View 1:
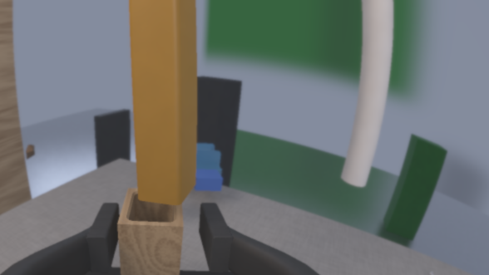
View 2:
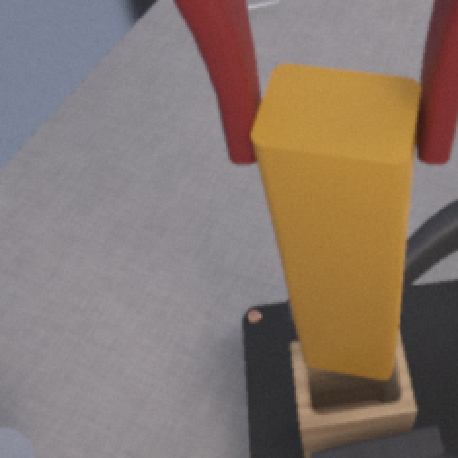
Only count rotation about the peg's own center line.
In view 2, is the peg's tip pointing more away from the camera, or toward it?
Away

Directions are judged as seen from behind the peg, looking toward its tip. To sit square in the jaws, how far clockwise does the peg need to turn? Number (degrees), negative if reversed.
-11
